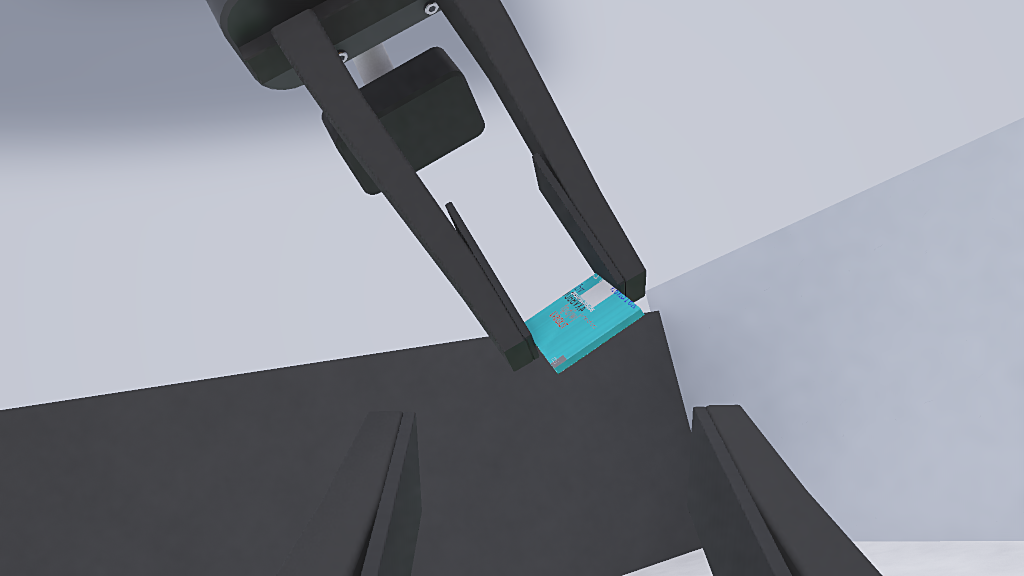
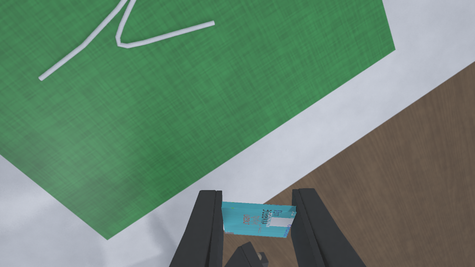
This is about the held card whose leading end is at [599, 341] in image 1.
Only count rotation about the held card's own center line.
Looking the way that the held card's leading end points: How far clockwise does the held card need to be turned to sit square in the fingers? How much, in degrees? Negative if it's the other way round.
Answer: -5
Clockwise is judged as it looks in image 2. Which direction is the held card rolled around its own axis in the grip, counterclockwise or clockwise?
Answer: Clockwise
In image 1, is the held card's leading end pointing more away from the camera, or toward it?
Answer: Toward
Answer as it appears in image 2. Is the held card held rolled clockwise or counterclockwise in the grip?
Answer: Clockwise
